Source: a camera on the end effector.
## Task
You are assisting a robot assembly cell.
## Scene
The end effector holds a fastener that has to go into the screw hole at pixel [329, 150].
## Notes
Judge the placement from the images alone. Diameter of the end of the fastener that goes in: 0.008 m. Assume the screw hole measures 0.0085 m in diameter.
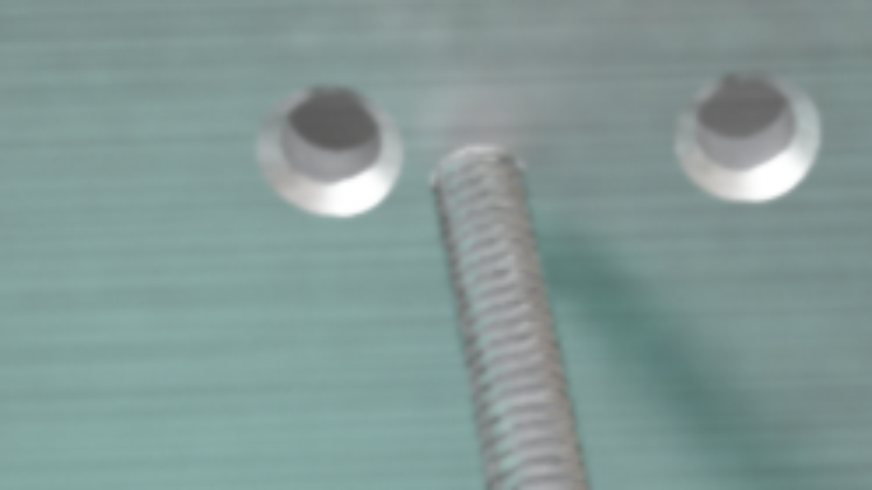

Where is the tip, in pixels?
[477, 176]
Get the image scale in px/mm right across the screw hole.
12.2
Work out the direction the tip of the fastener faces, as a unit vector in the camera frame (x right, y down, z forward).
[-0.17, -0.79, 0.59]
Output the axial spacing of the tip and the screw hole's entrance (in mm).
2.4
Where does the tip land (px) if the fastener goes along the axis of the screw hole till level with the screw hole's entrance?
[477, 162]
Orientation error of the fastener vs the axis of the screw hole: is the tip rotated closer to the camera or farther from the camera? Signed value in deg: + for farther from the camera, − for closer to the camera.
-19
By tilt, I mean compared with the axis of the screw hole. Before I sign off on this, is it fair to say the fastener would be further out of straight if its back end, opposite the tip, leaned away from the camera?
Yes
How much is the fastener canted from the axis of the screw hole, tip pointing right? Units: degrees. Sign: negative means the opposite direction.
-10
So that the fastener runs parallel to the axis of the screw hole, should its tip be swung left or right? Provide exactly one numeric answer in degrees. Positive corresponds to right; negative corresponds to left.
10
